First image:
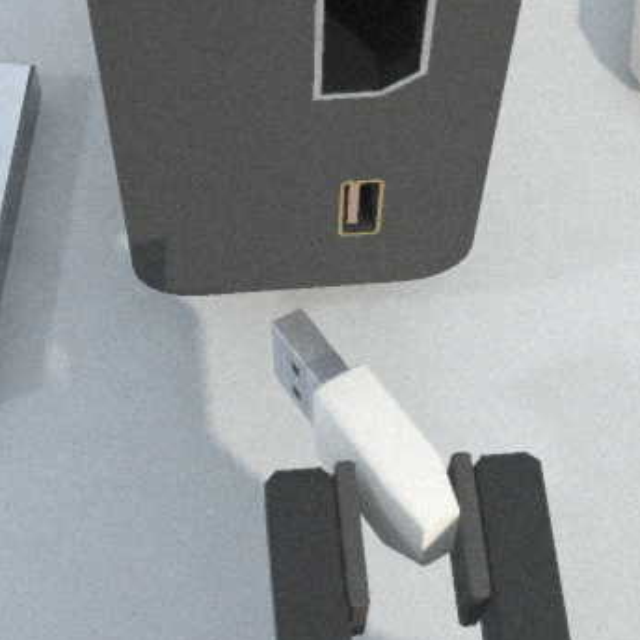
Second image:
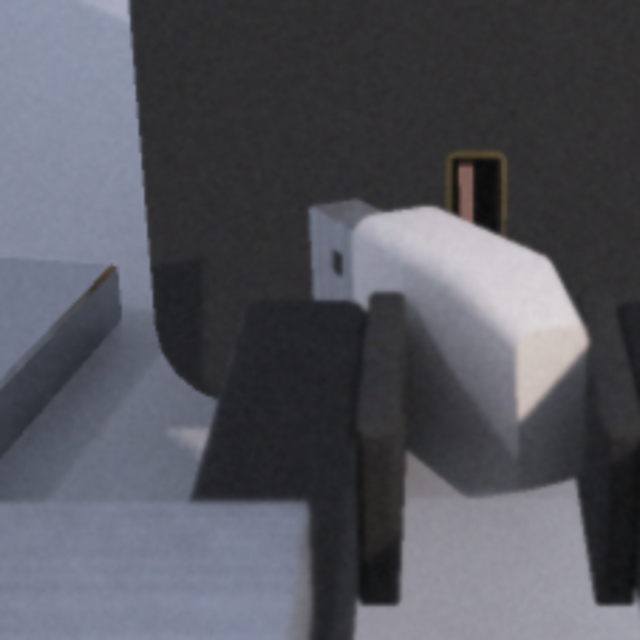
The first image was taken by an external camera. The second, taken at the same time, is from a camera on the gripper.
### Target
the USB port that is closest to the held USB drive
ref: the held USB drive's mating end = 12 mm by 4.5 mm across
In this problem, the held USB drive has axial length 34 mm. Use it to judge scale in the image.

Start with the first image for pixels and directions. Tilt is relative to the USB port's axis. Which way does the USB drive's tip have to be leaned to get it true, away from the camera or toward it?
Toward
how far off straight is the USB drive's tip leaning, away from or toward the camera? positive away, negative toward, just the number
+5°
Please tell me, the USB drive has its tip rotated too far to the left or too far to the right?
Too far to the left.
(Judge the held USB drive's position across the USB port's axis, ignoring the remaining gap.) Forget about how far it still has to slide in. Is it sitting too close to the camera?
Yes
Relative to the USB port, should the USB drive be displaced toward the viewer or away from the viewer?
Away from the viewer
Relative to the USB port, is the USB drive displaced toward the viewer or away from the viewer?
Toward the viewer
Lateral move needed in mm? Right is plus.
11.5 mm
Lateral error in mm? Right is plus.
-11.5 mm
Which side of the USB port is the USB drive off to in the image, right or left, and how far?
Left, 11.5 mm
